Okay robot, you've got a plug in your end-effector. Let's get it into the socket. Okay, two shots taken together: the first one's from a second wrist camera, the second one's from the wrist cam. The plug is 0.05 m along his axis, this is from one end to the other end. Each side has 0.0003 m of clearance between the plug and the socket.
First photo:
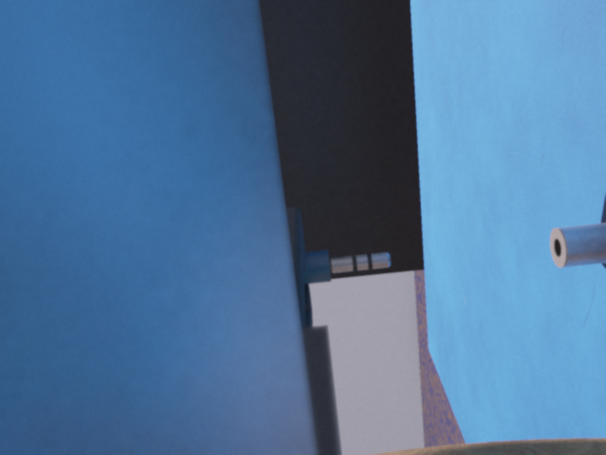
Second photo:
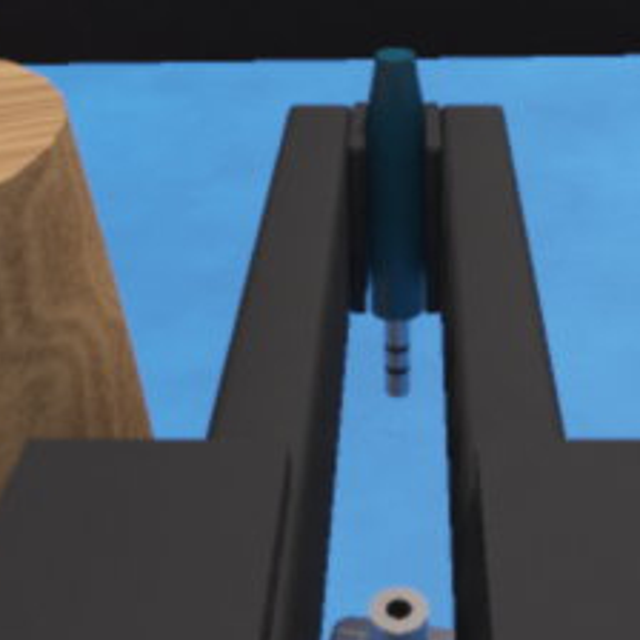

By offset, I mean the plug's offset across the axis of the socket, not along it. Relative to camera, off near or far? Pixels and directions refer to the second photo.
Far
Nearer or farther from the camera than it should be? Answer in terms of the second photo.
farther
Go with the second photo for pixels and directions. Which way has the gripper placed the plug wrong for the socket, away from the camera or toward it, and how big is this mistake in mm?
Away from the camera, 3.2 mm.
